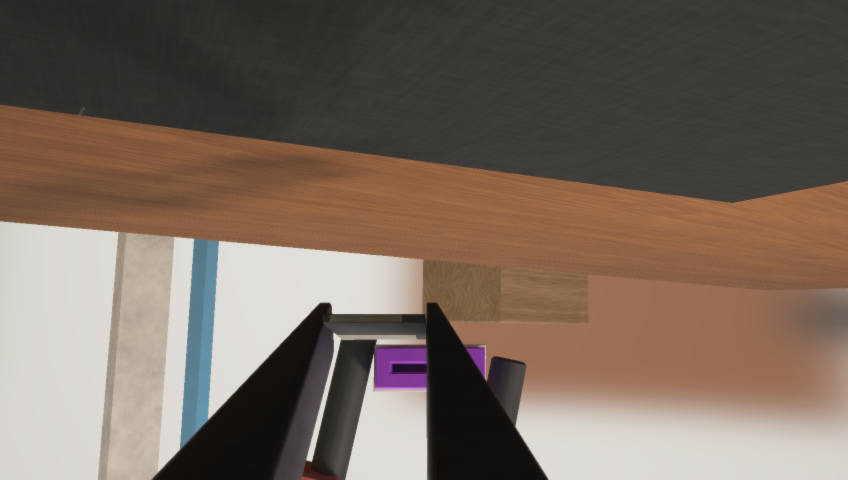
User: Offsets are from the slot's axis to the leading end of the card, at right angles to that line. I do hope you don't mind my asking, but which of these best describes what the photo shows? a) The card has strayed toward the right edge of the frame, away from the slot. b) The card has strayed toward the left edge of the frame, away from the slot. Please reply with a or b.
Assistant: b

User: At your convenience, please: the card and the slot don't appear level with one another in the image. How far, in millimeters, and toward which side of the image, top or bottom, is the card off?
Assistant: Toward the top, 8.6 mm

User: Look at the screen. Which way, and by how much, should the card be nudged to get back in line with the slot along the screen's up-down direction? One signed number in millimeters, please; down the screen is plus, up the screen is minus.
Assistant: +8.6 mm

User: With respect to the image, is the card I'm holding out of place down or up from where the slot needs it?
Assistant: up

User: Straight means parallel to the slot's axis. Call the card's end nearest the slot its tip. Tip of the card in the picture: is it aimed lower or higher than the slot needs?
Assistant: lower

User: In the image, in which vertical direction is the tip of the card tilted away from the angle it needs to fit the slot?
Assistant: Down

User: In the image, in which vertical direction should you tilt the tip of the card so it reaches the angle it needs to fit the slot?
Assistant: Up
